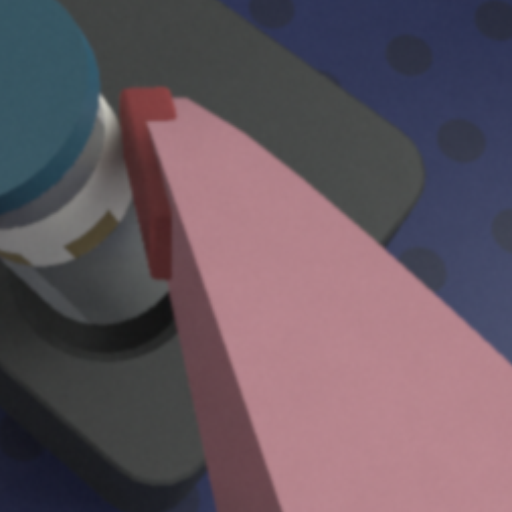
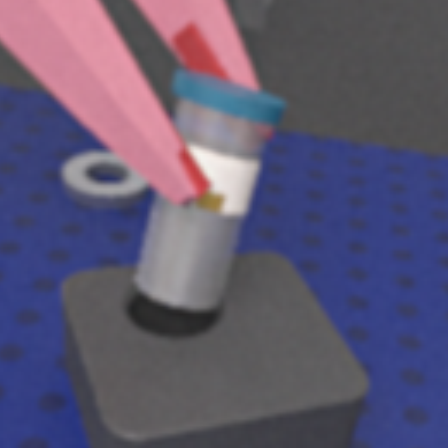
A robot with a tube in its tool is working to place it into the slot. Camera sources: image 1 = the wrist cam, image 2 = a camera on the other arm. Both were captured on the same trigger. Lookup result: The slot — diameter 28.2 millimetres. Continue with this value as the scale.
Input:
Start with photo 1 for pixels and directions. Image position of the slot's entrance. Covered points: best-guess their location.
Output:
(103, 265)
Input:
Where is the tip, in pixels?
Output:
(107, 247)
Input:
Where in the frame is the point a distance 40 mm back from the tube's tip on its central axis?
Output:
(25, 153)
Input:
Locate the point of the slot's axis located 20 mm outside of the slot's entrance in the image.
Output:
(109, 224)
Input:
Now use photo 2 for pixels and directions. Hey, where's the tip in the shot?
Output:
(177, 293)
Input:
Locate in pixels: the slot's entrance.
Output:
(173, 305)
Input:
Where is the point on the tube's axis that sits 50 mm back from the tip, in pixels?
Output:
(220, 130)
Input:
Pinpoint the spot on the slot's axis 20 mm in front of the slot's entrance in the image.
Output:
(176, 251)
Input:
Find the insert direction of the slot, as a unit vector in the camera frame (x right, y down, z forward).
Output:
[-0.12, 0.73, 0.67]
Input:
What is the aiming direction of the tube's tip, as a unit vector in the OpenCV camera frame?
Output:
[-0.28, 0.87, 0.41]
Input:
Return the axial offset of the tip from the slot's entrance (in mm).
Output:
5.4 mm
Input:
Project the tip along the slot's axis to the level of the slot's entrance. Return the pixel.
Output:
(176, 307)
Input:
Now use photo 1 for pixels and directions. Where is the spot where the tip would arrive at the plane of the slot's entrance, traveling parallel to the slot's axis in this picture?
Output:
(105, 257)
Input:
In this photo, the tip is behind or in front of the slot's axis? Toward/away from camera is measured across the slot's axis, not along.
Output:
behind
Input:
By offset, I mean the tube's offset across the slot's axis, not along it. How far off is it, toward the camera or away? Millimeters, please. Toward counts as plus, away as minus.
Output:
-1.4 mm
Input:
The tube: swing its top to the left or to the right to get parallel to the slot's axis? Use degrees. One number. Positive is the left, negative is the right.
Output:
-19
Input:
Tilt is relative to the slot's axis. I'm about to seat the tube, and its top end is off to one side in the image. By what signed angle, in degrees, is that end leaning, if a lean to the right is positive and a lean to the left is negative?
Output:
-19°
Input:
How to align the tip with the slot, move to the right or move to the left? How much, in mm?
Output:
left, 0.1 mm
